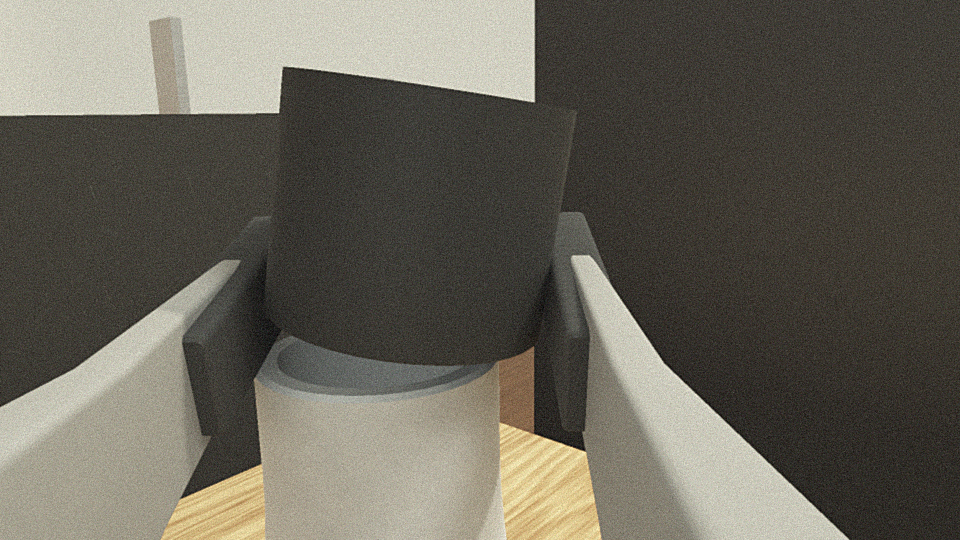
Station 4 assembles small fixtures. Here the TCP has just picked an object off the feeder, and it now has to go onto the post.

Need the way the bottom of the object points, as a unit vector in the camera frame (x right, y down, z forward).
[-0.14, 0.97, 0.22]
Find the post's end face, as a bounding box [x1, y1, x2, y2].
[258, 318, 493, 395]
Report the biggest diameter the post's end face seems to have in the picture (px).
236 px
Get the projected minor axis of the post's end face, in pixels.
76 px
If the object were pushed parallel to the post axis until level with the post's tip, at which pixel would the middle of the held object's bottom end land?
(406, 349)
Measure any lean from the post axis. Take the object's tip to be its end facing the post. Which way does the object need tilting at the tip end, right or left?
Right
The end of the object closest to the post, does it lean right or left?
It leans left.
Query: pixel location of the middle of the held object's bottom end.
(405, 315)
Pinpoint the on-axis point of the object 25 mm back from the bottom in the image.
(428, 125)
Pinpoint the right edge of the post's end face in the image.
(492, 343)
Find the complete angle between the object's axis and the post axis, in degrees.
9°
